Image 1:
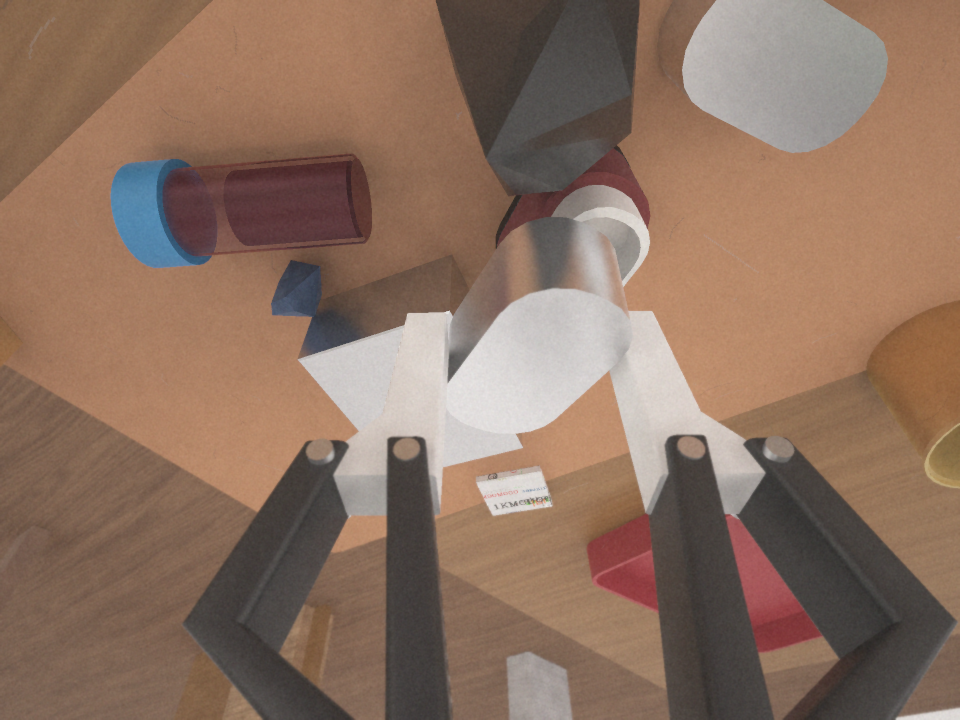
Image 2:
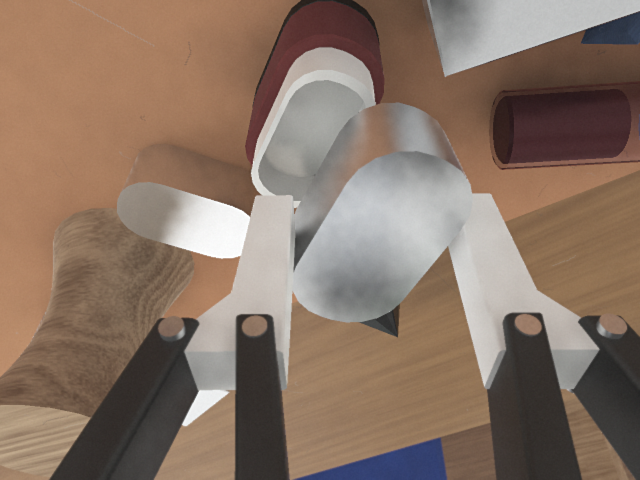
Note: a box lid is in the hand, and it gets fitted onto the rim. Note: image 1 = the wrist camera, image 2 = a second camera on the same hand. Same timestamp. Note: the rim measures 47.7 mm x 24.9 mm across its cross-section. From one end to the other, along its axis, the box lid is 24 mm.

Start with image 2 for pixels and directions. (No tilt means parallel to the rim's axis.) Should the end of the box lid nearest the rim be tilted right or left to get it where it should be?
right
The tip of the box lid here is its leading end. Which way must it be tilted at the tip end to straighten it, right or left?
right
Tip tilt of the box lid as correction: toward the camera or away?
As correction, the tip should be tilted 6° toward the camera.
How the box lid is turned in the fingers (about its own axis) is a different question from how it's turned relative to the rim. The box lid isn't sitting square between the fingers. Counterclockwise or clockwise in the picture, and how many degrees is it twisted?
Clockwise, 27°
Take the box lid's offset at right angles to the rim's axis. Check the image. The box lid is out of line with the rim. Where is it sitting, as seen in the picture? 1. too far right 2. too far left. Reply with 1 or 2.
1
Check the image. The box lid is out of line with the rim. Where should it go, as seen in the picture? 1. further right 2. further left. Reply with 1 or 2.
2
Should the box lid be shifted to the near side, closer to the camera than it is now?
Yes
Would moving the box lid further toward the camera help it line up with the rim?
Yes
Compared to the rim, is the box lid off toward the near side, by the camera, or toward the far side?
Toward the far side, 5.1 mm.
